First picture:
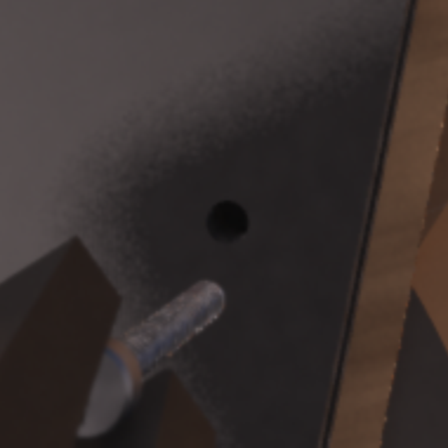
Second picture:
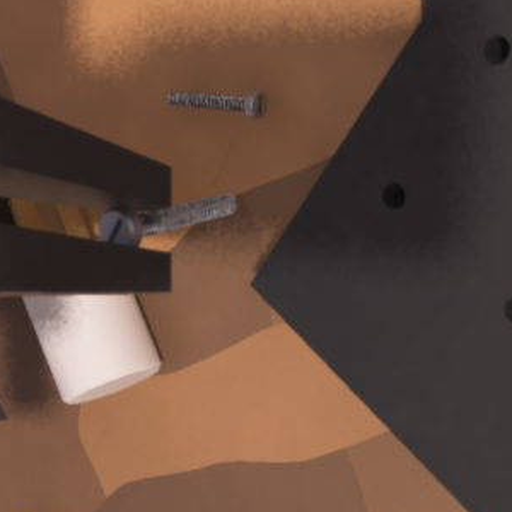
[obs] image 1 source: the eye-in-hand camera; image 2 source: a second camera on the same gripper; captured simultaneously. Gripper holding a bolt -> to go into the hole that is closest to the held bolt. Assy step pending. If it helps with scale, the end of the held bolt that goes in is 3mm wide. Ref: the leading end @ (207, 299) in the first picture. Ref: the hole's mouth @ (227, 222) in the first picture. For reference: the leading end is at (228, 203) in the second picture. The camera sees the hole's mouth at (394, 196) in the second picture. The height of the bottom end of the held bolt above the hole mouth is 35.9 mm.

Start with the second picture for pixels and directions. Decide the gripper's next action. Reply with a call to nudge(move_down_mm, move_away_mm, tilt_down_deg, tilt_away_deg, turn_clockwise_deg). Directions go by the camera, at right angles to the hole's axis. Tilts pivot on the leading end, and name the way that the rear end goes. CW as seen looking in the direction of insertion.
nudge(0.6, -6.5, -6, 2, 0)
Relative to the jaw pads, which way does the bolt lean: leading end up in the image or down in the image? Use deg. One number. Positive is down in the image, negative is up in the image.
-15
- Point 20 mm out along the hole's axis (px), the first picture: (180, 278)
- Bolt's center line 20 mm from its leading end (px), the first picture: (111, 372)
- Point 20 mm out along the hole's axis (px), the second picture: (328, 200)
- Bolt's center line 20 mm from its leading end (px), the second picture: (137, 226)
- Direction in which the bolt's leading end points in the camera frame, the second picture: [0.55, -0.26, 0.79]
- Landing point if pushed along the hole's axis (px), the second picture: (359, 195)
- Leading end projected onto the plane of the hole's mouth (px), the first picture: (285, 194)
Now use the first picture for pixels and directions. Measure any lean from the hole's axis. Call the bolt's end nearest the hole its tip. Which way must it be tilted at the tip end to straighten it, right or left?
left
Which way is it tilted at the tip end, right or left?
right
